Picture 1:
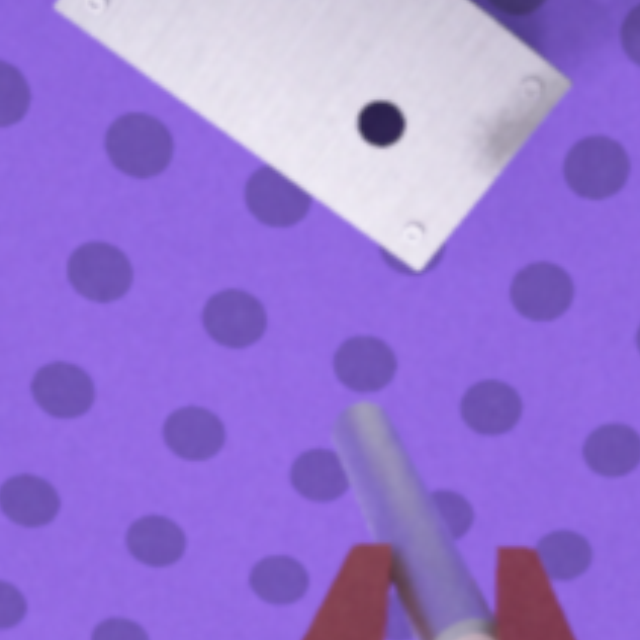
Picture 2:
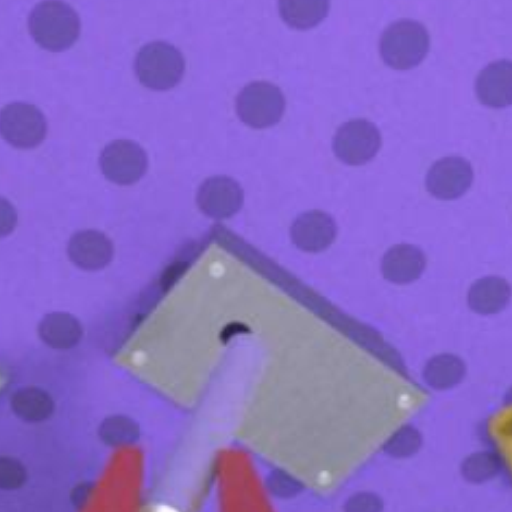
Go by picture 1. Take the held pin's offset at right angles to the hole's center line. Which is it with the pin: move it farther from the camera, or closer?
Move it closer to the camera, 30.8 mm.
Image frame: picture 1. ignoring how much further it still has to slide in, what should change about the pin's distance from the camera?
make it closer
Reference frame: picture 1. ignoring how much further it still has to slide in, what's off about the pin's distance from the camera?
it's too far
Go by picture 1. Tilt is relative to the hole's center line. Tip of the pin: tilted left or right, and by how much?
Left by 17°
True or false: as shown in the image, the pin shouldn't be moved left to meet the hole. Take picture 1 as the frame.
False
